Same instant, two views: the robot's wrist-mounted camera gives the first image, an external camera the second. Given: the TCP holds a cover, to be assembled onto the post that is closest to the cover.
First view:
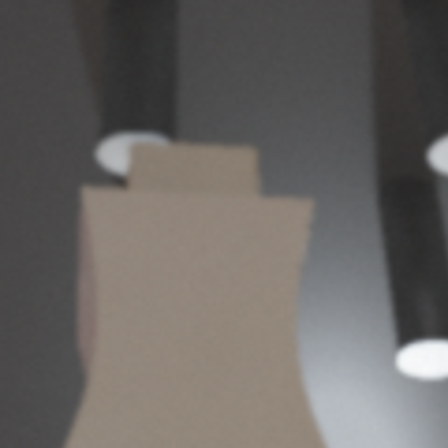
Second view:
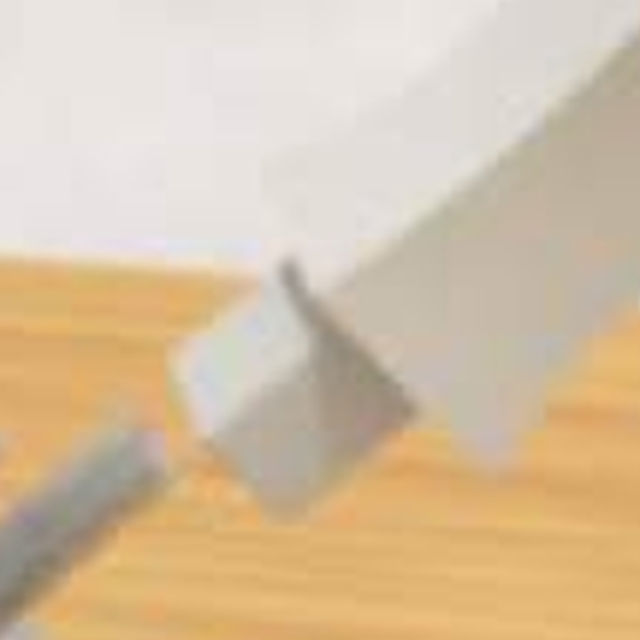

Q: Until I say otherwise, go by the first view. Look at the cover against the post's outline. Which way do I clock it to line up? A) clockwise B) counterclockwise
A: B

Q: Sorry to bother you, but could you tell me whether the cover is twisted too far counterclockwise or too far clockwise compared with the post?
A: Clockwise

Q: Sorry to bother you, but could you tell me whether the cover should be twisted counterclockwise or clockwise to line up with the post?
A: Counterclockwise

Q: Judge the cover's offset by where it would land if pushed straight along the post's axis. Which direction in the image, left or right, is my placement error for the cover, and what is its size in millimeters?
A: Right, 6.0 mm

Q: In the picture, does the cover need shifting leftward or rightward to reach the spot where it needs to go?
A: It needs shifting leftward.
